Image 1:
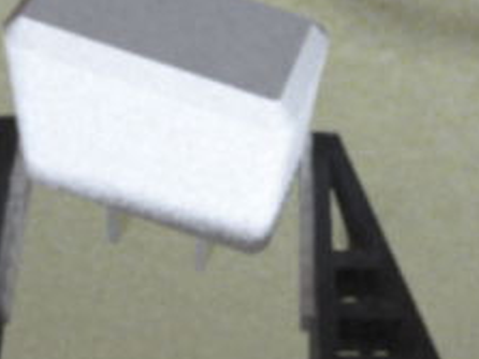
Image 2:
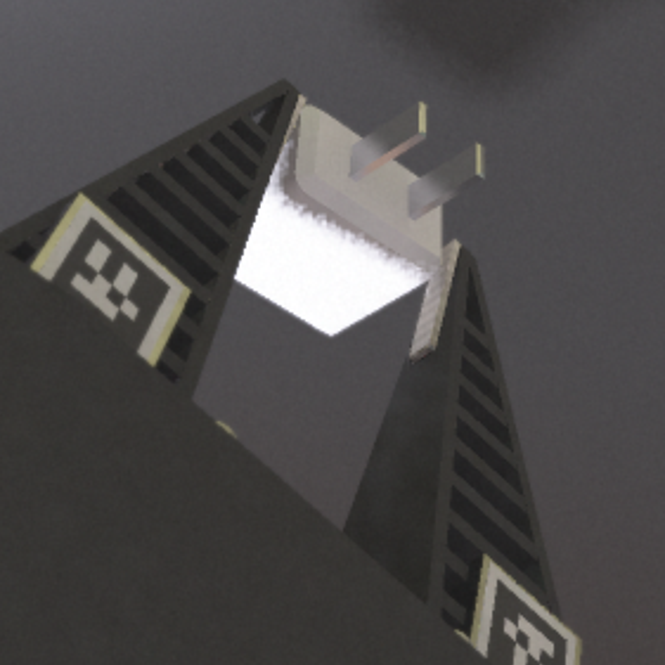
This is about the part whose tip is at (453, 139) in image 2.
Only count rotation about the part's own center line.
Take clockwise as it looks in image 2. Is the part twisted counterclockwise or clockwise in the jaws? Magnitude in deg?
17° counterclockwise
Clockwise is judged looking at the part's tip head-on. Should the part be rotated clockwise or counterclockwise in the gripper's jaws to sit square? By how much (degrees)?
17° clockwise
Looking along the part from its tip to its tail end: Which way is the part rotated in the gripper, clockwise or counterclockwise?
Counterclockwise
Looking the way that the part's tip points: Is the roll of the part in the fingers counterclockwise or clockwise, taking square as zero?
Clockwise
